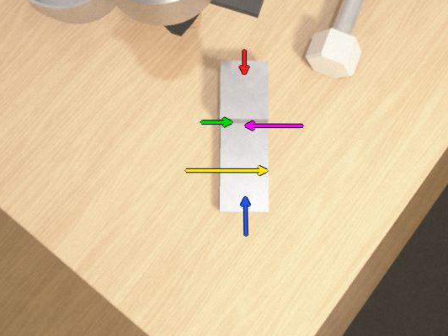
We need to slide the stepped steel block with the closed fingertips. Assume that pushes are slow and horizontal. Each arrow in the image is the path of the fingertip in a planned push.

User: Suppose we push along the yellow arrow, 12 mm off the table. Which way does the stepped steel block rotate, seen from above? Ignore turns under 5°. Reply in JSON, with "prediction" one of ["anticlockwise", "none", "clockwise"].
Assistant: {"prediction": "anticlockwise"}

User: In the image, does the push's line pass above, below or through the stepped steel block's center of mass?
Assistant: Below it

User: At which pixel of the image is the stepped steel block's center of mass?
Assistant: (244, 124)

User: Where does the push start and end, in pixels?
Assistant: From (186, 170) to (265, 170)
